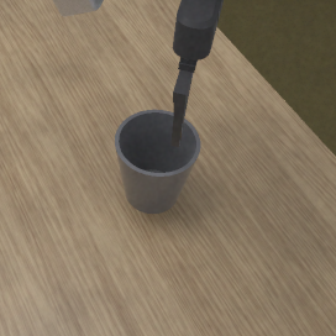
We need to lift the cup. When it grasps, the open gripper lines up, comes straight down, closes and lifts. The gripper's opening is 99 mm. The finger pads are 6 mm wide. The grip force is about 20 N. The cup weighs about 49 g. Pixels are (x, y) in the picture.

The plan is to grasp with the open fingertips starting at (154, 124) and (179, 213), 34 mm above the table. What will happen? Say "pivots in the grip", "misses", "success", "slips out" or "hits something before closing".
success
